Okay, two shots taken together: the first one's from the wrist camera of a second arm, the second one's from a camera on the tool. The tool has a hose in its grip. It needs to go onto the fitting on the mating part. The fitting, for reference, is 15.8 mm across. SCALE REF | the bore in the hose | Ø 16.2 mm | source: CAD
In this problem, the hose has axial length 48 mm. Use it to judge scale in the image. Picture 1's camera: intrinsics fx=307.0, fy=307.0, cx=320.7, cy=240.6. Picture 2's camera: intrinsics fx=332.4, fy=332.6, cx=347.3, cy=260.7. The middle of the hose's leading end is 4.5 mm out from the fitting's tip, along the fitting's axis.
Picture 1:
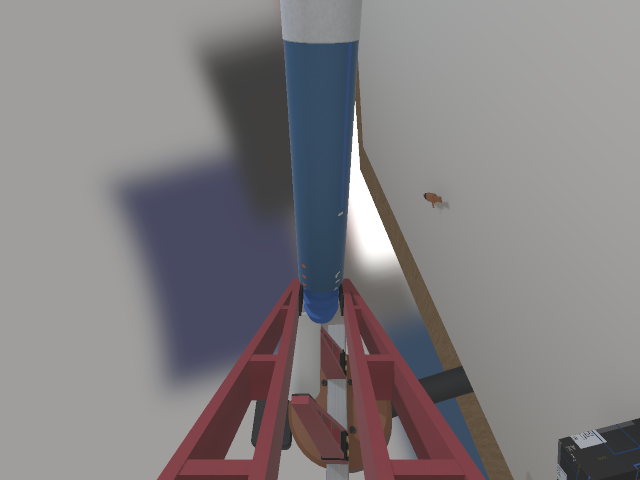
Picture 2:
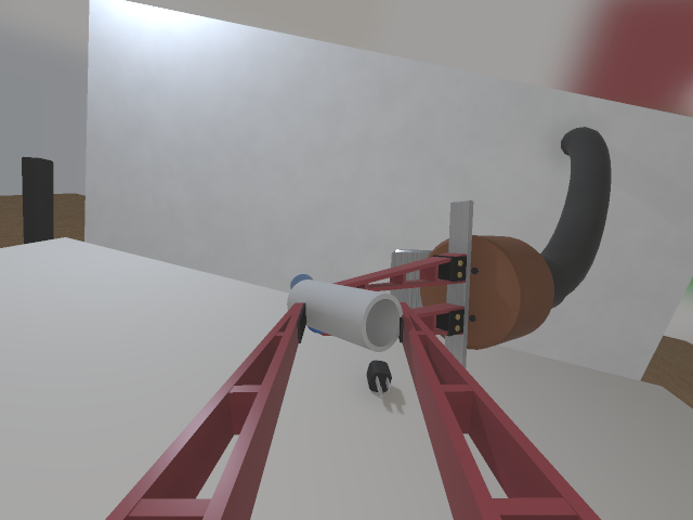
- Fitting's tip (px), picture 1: (321, 312)
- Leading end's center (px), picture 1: (301, 305)
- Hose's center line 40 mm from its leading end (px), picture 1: (301, 376)
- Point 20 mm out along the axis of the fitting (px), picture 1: (321, 337)
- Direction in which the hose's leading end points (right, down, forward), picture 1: [0.01, -0.98, -0.20]
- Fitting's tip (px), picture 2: (322, 320)
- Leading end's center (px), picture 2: (306, 301)
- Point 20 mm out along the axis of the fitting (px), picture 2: (329, 332)
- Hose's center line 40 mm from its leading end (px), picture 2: (367, 318)
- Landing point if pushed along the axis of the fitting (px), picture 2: (305, 299)
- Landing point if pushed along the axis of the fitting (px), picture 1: (300, 299)

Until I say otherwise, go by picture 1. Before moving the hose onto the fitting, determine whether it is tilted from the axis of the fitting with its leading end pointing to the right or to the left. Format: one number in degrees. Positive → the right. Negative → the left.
2.0

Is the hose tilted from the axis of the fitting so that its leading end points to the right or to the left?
Right

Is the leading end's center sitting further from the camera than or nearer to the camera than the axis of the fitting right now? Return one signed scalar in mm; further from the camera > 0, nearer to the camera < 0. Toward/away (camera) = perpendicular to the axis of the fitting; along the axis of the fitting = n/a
8.7

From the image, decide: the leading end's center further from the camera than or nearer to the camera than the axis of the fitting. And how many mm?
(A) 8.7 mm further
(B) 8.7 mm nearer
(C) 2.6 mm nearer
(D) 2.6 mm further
A

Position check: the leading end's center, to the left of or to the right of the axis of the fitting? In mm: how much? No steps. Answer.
Left, 9.6 mm

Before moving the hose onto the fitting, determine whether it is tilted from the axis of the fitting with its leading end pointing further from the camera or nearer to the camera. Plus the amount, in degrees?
Further, 27.0°
